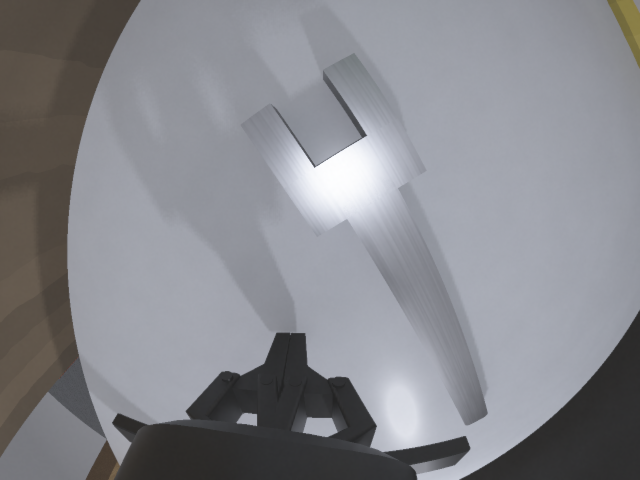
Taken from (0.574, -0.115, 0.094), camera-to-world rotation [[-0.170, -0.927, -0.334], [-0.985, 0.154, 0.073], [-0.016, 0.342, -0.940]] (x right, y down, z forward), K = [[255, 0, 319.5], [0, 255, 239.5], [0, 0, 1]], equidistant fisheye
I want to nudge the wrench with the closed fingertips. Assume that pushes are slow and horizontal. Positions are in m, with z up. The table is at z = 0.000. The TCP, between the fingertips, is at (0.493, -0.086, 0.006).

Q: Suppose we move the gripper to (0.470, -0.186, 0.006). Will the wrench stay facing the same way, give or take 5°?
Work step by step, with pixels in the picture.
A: The push goes from (292, 346) to (482, 342).
In the picture, it goes mostly right.
The center of mass is at (432, 317).
The push's line passes below the center of mass.
Pushing right, below the center of mass, turns it counterclockwise.
Answer: No.

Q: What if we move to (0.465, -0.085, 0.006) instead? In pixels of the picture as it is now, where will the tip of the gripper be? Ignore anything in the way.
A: (301, 382)

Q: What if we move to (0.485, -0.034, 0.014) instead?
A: (198, 370)

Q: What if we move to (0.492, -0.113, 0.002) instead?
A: (347, 336)

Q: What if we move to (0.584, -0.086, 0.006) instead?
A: (238, 140)
